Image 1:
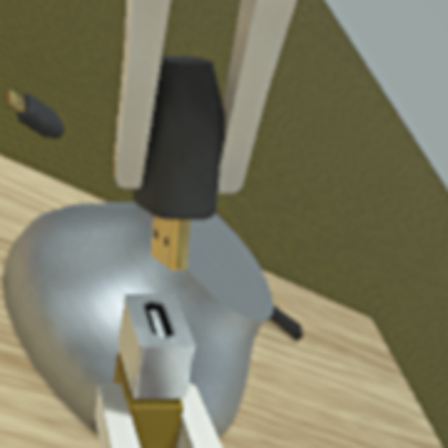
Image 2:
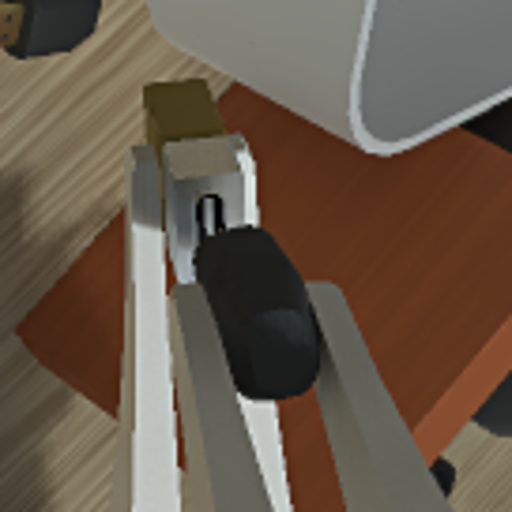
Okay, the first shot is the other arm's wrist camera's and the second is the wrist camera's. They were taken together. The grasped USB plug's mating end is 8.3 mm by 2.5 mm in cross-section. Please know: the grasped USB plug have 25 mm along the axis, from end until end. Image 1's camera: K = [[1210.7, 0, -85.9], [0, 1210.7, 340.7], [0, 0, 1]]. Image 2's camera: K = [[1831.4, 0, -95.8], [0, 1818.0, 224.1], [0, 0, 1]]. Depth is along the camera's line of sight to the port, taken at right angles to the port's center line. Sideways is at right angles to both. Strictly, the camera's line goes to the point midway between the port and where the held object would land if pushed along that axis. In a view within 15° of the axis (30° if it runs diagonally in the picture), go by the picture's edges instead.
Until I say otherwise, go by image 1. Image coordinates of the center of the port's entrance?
(158, 319)
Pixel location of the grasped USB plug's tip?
(168, 263)
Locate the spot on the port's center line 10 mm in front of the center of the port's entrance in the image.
(168, 252)
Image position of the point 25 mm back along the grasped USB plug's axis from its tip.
(185, 62)
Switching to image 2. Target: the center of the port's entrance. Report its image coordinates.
(211, 230)
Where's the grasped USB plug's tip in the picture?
(229, 269)
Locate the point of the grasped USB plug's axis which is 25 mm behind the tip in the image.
(279, 353)
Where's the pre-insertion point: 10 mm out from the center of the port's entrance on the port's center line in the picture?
(228, 281)
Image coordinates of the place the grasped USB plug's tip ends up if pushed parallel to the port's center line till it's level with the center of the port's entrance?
(214, 227)
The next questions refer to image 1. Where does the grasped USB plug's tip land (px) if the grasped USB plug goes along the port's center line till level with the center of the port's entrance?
(160, 317)
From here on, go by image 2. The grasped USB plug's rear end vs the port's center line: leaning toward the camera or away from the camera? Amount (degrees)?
toward, 14.1 deg
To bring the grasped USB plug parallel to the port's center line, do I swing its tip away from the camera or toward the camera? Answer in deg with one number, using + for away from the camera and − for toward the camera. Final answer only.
-14.1
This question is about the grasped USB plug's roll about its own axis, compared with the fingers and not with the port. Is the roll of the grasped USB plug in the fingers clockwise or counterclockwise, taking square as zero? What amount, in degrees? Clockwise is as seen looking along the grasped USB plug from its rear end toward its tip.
counterclockwise, 14.2 deg
